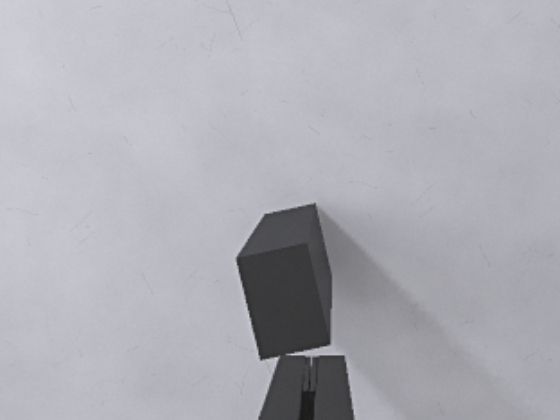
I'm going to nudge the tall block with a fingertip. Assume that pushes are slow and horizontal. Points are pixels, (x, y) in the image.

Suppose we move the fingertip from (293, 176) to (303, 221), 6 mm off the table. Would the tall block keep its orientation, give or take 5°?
No.

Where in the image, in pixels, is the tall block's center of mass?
(292, 269)

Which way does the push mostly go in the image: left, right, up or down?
down
